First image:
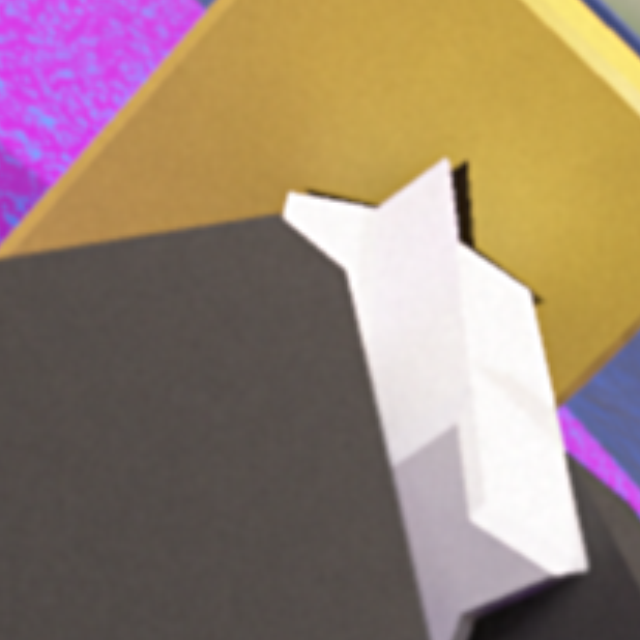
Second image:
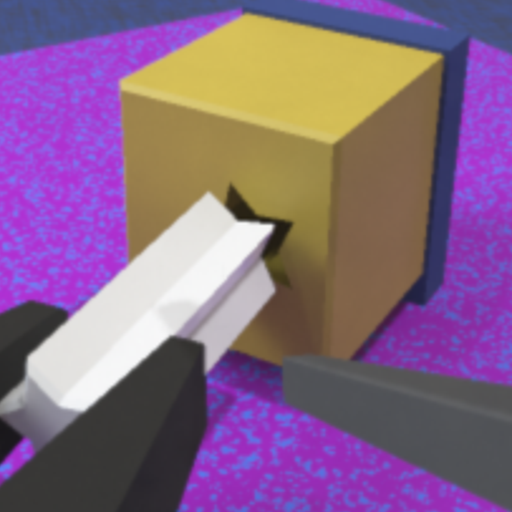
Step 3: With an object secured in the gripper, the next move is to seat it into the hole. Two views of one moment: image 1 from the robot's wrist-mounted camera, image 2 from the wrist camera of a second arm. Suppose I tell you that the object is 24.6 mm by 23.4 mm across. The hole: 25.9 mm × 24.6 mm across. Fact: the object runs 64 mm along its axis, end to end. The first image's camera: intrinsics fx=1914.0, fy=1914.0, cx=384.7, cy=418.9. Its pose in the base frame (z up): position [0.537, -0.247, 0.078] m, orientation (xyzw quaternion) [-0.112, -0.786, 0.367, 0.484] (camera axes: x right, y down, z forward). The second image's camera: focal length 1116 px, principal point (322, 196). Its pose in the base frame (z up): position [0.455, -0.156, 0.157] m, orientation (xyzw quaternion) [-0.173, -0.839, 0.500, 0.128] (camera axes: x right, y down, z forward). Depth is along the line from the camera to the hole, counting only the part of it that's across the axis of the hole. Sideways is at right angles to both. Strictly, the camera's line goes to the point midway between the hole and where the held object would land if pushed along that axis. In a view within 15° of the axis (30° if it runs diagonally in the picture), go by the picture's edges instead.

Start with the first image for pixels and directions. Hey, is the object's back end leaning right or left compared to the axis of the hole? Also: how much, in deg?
right, 4 degrees
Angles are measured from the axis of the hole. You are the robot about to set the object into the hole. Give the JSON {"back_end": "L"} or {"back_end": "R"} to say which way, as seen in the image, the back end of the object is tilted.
{"back_end": "R"}
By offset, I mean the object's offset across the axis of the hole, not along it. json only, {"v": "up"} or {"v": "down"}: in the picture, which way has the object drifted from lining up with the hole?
{"v": "up"}
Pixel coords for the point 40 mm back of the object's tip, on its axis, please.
(393, 426)
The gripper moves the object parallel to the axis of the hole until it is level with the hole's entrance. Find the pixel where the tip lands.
(395, 269)
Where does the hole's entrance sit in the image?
(408, 283)
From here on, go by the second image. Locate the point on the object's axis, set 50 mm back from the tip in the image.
(101, 380)
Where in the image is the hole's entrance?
(246, 241)
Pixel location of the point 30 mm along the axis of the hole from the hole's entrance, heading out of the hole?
(165, 311)
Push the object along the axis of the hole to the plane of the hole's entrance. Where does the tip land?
(239, 238)
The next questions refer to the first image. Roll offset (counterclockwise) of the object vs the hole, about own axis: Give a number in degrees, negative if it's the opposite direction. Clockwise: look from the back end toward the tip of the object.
2
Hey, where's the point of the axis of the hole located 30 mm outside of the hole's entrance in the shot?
(387, 365)
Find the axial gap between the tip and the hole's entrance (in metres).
0.0033 m
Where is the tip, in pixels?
(393, 276)
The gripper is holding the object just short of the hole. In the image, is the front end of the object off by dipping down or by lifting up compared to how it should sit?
up
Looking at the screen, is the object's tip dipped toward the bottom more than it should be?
No
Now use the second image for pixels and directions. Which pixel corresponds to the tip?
(231, 245)
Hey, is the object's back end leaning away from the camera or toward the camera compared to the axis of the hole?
toward
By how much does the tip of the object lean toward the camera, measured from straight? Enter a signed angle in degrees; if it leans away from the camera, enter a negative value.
-3°
